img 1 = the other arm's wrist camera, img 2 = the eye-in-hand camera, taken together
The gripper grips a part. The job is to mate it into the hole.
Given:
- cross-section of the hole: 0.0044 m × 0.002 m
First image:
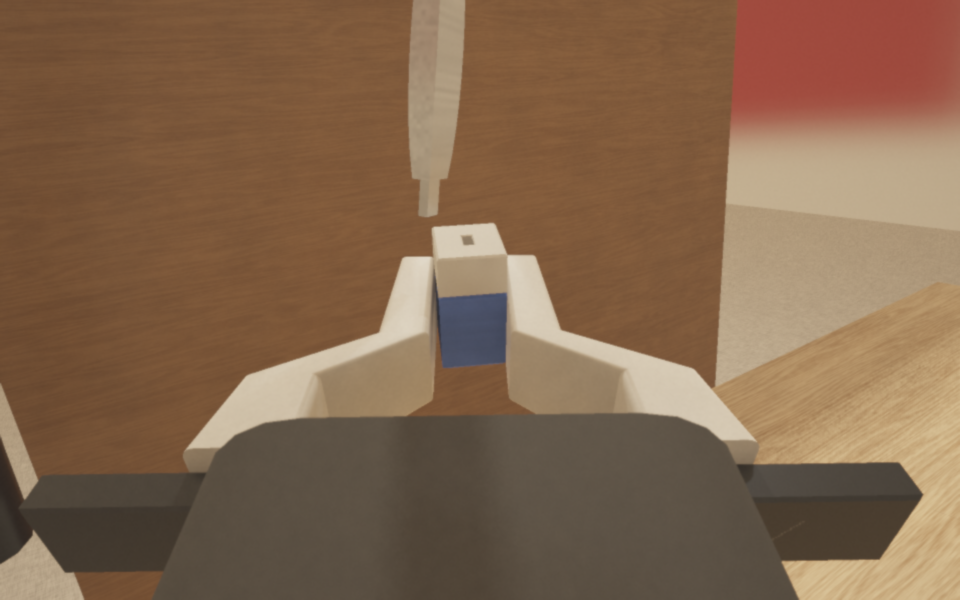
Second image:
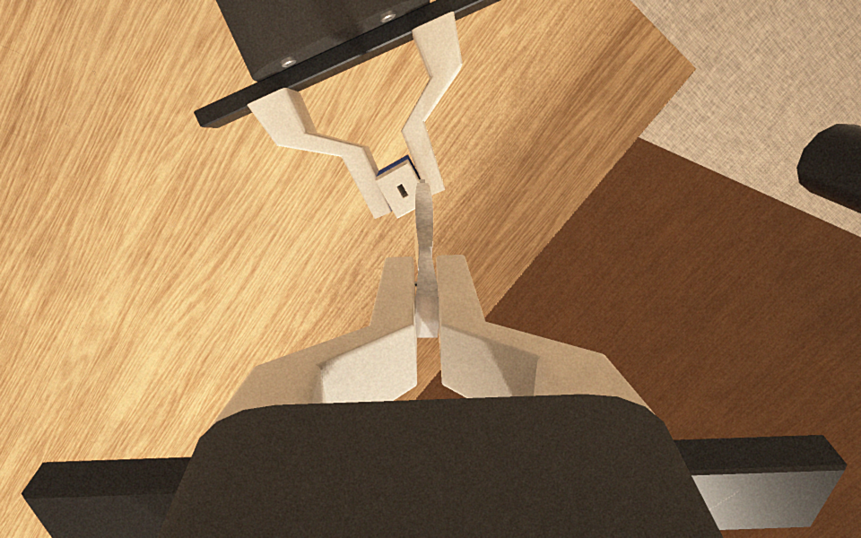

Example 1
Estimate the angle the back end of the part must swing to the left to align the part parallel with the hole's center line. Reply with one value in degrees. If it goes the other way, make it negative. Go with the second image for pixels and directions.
-0.5
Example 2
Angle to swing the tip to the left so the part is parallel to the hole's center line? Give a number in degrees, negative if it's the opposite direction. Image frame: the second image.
0.5
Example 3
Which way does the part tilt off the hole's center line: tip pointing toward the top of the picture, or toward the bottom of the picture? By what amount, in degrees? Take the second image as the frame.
up, 13.9°
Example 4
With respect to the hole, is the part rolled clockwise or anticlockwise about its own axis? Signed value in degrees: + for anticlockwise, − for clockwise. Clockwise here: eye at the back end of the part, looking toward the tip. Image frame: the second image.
-29.8
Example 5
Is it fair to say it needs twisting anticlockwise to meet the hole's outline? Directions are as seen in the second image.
Yes
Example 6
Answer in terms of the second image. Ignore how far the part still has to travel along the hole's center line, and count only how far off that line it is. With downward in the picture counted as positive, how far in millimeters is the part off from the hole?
-3 mm
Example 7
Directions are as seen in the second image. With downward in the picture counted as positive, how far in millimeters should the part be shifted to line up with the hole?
+3 mm
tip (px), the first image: x=428, y=215
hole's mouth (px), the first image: x=467, y=239
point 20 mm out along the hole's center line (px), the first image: x=464, y=131
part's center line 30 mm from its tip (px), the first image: x=438, y=35
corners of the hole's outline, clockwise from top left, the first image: x=461, y=235, x=471, y=234, x=474, y=244, x=463, y=245
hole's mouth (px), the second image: x=402, y=190
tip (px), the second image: x=422, y=185
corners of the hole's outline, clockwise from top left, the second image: x=396, y=186, x=401, y=183, x=408, y=195, x=403, y=198
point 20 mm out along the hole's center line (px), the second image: x=401, y=202
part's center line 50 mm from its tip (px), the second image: x=425, y=266
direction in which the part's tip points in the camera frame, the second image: [-0.02, -0.54, 0.84]
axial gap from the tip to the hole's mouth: 5 mm
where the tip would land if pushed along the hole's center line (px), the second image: x=421, y=182
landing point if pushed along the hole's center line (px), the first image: x=429, y=240
